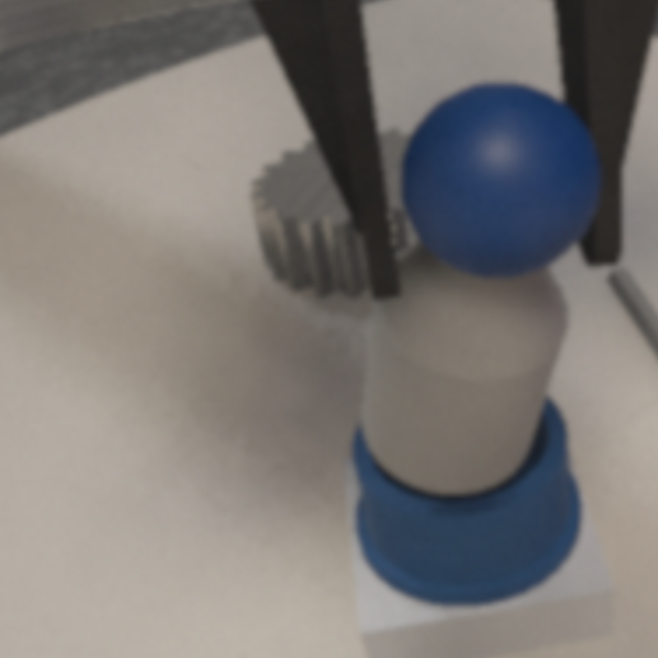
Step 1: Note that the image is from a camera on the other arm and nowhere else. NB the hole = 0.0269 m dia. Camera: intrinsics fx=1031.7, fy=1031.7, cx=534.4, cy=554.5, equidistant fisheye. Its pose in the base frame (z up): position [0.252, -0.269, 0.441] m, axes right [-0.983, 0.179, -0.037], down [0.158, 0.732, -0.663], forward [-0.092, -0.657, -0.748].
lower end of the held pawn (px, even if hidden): [447, 423]
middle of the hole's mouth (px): [459, 437]
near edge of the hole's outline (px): [467, 500]
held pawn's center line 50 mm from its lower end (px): [511, 129]
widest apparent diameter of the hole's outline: 179 px
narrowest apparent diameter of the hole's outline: 119 px
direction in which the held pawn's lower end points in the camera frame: [-0.19, 0.49, 0.85]
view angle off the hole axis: 48°
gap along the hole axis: 11 mm
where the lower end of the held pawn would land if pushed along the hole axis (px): [454, 479]
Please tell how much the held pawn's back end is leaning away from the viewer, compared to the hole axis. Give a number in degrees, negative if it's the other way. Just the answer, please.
-14
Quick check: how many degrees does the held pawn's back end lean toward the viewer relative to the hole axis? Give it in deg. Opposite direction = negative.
14
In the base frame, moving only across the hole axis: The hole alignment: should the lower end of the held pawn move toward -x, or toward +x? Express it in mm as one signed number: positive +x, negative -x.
-2
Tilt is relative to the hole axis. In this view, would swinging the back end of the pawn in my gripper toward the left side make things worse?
No
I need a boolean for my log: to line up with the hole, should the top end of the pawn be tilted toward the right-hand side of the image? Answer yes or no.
no
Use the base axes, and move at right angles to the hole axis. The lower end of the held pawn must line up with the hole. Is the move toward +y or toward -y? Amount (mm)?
-y, 9 mm
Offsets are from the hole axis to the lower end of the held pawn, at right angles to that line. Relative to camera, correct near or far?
Far
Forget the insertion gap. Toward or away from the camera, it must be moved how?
Away from the camera
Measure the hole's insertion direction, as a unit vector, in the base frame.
[0.00, 0.00, -1.00]
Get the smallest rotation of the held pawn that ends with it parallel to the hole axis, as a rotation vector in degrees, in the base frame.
[14, 11, 0]
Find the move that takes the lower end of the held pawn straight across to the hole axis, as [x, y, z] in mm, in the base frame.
[-1.9, -8.7, 0.0]
